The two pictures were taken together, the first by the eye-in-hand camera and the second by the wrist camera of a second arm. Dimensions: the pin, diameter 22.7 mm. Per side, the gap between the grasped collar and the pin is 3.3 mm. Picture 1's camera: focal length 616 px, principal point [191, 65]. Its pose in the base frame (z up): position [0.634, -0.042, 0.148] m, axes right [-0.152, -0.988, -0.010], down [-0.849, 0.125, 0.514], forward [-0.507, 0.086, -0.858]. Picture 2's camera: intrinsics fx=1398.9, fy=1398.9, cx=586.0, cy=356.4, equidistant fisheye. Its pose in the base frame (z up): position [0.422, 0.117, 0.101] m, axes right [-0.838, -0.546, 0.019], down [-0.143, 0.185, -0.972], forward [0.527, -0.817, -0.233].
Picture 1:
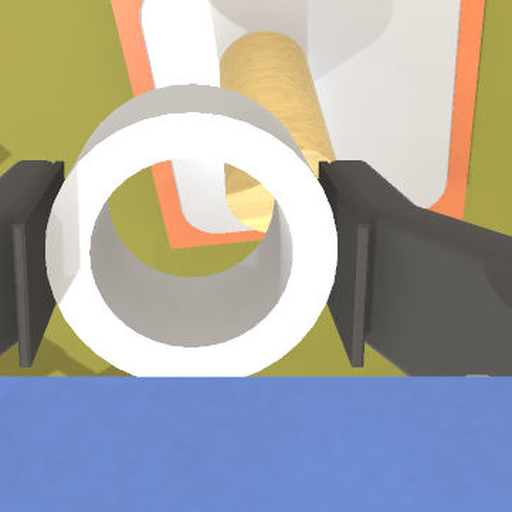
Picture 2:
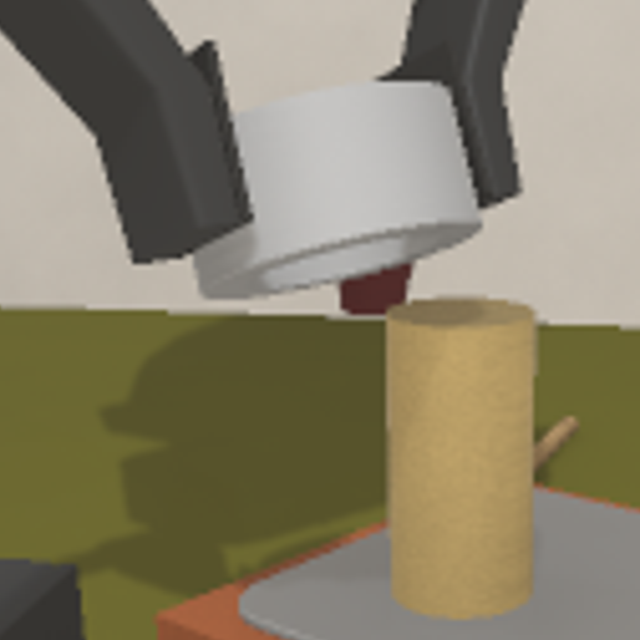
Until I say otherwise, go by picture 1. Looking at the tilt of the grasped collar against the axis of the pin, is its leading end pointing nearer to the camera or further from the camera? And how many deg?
21.1° further
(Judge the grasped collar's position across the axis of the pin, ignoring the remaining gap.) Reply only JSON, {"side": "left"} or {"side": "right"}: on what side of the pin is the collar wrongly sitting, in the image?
{"side": "left"}
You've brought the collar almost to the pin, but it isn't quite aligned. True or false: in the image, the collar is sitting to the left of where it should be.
True
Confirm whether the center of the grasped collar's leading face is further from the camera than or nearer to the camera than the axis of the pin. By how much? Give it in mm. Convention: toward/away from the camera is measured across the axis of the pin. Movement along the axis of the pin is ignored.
7.8 mm nearer
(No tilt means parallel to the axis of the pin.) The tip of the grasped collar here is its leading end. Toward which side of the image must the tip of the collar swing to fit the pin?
Right
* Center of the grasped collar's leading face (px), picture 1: [191, 200]
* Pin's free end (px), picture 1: [284, 192]
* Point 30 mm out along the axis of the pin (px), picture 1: [307, 329]
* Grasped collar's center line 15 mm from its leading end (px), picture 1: [191, 238]
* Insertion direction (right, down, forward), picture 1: [0.01, -0.51, 0.86]
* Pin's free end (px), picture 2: [460, 311]
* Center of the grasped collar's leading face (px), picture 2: [342, 263]
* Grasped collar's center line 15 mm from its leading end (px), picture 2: [319, 164]
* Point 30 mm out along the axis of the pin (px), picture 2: [461, 112]
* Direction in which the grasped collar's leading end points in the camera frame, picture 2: [0.25, 0.97, -0.02]
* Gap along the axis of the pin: 8.8 mm
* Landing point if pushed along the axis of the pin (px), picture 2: [343, 322]
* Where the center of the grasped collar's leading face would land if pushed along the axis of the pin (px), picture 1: [191, 167]
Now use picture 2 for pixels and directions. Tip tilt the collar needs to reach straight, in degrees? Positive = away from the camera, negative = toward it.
+16.8°
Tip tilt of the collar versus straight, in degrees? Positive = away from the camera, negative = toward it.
-16.8°
